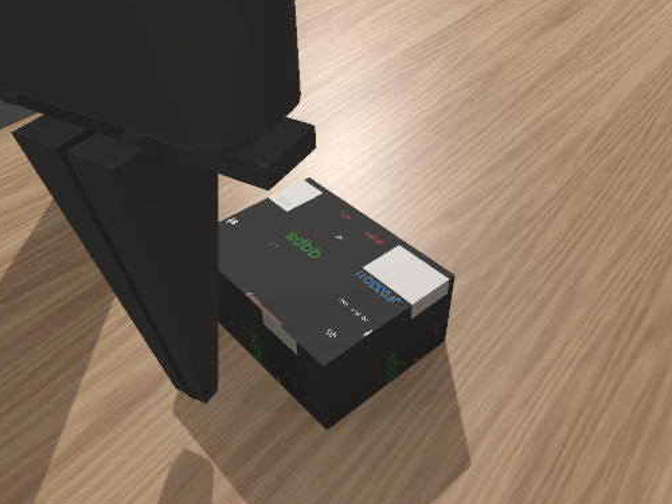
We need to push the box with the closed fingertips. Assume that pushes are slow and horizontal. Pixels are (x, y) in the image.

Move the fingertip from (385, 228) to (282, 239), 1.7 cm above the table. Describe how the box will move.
It slides, and turns counterclockwise by about 30° (seen from above).
